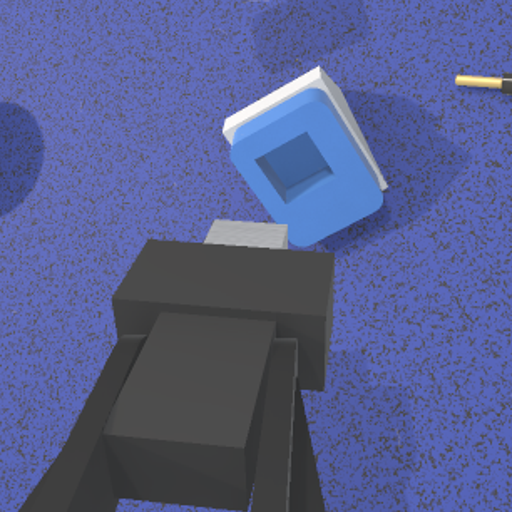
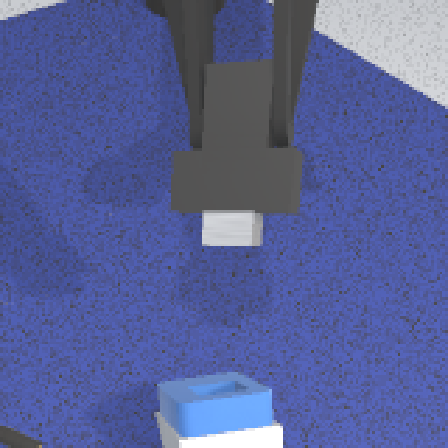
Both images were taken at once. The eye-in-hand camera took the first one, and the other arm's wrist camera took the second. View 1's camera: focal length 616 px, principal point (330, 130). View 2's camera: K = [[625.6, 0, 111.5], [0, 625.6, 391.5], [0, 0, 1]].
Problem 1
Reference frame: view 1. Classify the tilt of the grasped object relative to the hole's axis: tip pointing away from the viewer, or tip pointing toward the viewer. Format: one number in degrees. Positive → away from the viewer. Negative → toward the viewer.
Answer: -2
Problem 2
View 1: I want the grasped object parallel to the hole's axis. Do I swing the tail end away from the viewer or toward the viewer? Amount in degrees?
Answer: 2° toward
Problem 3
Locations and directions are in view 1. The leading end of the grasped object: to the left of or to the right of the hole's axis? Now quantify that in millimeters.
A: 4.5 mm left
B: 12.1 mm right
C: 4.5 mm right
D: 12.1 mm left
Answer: D
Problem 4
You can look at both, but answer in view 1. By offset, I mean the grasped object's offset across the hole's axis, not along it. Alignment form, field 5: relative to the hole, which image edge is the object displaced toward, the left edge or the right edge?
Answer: Left edge
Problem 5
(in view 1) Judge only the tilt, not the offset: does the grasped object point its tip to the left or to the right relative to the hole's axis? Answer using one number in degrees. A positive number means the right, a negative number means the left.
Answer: 8
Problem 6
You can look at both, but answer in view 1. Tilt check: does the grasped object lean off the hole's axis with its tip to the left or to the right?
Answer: Right
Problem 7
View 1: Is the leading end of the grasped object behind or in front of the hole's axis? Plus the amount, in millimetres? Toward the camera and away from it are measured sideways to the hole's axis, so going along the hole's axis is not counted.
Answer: 5.0 mm in front
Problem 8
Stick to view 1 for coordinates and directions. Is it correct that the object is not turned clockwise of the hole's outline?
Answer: No
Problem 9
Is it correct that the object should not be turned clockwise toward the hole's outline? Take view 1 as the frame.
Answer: Yes
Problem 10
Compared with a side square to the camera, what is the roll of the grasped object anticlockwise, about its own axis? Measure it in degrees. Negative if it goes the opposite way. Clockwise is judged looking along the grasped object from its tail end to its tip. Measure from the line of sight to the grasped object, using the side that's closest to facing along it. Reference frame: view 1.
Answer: 17
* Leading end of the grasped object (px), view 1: (252, 251)
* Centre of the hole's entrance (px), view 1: (296, 169)
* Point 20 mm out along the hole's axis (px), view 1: (296, 196)
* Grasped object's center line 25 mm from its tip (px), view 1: (230, 315)
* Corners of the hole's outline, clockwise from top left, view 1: (254, 160), (306, 131), (336, 177), (286, 204)
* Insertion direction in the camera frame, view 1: [-0.06, -0.40, 0.91]
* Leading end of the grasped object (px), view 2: (231, 246)
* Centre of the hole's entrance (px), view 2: (218, 388)
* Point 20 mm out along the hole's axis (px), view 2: (214, 342)
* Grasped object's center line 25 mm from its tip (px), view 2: (236, 179)
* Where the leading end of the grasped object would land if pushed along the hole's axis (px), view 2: (242, 390)
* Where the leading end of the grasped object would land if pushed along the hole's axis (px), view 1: (262, 155)
